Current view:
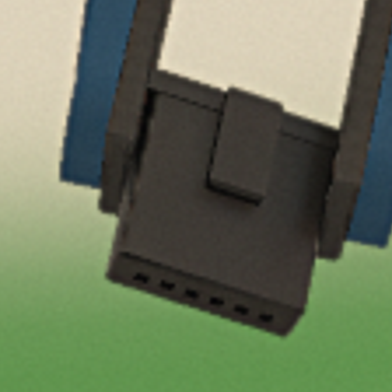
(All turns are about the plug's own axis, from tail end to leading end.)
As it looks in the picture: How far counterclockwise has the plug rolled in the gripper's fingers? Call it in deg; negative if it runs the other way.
-12

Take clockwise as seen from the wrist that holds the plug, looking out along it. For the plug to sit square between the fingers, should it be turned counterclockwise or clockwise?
clockwise

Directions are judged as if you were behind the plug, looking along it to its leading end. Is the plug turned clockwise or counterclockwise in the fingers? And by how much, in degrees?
12 degrees counterclockwise
